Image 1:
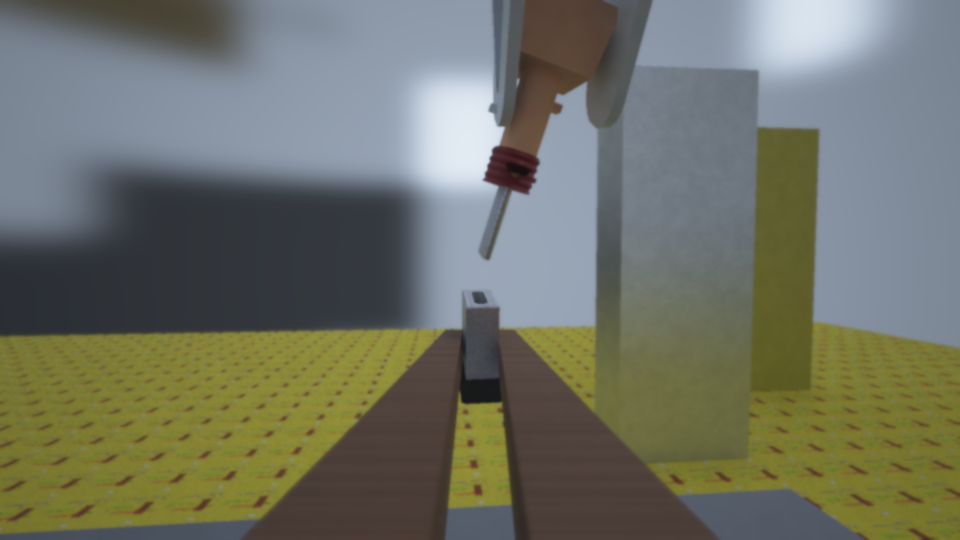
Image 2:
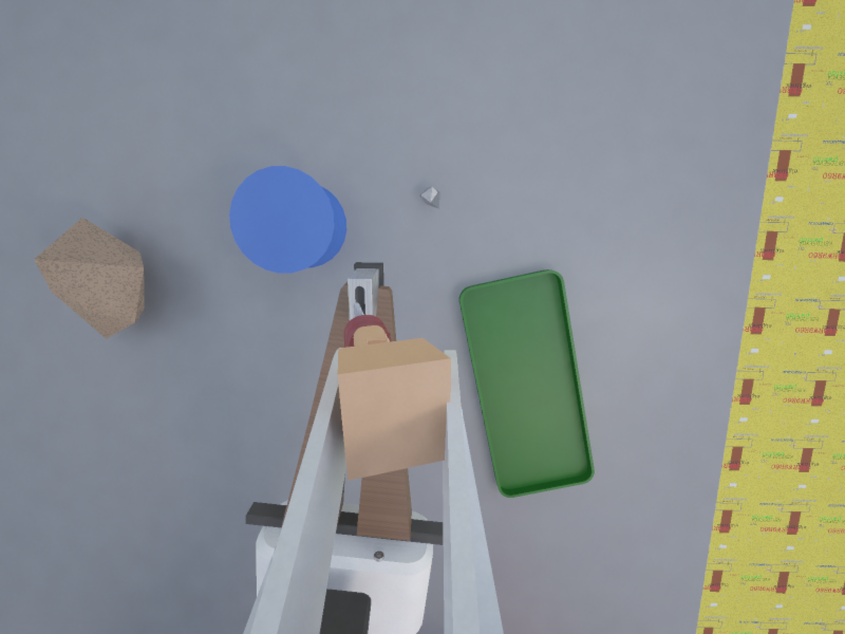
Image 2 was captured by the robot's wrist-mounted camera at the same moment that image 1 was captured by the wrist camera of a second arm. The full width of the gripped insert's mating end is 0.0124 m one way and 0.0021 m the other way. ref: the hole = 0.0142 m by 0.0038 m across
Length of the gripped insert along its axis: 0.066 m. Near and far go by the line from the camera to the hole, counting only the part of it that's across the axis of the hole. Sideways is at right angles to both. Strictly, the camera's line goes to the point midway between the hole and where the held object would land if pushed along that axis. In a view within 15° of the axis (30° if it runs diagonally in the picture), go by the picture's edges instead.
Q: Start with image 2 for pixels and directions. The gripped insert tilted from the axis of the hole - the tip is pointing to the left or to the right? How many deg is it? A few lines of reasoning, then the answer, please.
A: Tip at [357, 318]
50 mm back along its center line: [383, 384]
If it were straight, that would be at [319, 385]
The difference has a component of 55.1 px to the right
At about 4.19 px/mm, that's 55.1 / 4.19 = 13.2 mm
Its rear end leans asin(13.2 / 50) = 15° that way, so its tip points to the left
So: Left, 15°
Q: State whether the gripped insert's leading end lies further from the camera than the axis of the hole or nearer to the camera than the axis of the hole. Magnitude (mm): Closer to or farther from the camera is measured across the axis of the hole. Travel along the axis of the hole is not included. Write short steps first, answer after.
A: Image 2: tip at [357, 318], hole at [360, 304]
Image 1: tip at [483, 255], hole at [479, 297]
Let g be the gap along the axis, d the offset away from image 2's camera, and s the offset to the right in image 2
s ≈ 1.8 mm
In image 2 it looks 5.1 mm out along the axis: 0.32 g + 0.95 d - 0.02 s = 5.1
In image 1 it looks 11.6 mm out along the axis: 0.97 g - 0.23 d - 0.11 s = 11.6
Solving: g = 12.5 mm, d = 1.2 mm
So: Further, 1.2 mm
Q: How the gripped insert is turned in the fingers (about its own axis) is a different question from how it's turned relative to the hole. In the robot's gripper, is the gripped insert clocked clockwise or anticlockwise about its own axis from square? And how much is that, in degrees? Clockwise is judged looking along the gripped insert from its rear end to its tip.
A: Anticlockwise, 2°
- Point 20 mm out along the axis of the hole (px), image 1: [479, 228]
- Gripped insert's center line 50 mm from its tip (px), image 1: [541, 74]
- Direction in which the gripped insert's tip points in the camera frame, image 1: [-0.30, 0.94, 0.17]
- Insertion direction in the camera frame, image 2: [0.02, -0.31, 0.95]
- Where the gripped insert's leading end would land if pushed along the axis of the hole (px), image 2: [362, 308]
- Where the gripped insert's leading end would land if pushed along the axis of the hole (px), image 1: [483, 298]
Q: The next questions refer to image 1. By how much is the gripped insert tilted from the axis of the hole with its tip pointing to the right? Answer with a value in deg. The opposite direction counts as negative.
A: -17
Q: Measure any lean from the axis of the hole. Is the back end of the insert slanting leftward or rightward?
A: It slants rightward.
